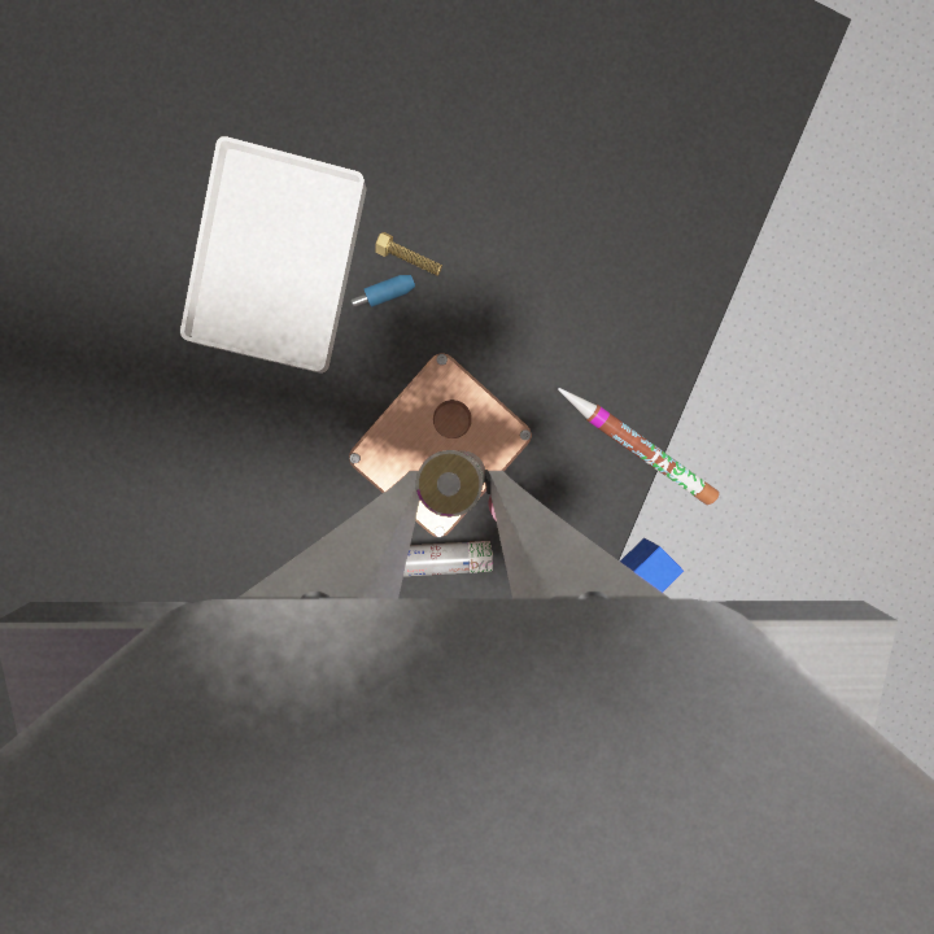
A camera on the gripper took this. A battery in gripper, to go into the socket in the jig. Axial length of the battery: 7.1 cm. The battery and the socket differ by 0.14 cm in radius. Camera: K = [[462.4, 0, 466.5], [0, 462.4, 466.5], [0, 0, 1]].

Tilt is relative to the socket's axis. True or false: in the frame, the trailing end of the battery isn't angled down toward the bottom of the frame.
True
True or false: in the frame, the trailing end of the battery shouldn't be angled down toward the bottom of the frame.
False
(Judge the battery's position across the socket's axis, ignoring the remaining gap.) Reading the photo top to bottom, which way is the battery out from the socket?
Toward the bottom
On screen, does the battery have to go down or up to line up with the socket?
Up
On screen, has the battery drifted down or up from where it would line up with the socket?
Down
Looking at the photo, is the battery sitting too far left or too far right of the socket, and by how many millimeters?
Too far right, 3.7 mm
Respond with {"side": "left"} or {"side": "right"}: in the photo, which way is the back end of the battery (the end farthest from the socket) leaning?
{"side": "left"}
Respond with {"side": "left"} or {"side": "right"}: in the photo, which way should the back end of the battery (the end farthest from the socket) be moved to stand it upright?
{"side": "right"}
